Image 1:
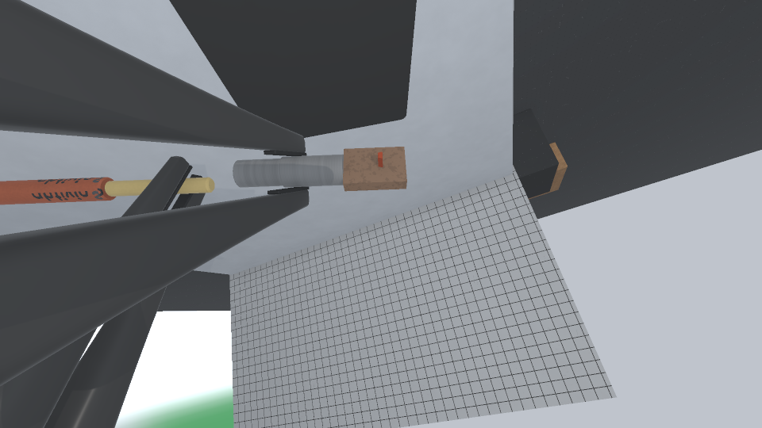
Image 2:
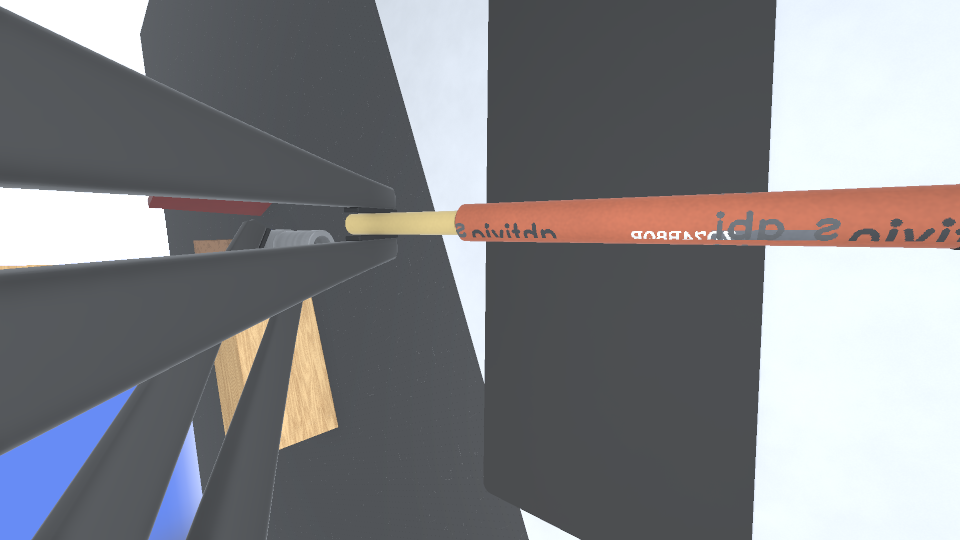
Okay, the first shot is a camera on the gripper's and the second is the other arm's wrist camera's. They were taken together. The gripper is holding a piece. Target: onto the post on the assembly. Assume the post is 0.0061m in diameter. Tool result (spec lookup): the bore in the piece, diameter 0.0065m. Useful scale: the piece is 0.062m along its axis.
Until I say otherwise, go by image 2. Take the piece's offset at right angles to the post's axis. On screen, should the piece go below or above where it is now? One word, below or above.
above

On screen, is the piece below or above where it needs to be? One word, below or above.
below

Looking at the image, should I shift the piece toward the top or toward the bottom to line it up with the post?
Shift it toward the top of the image.
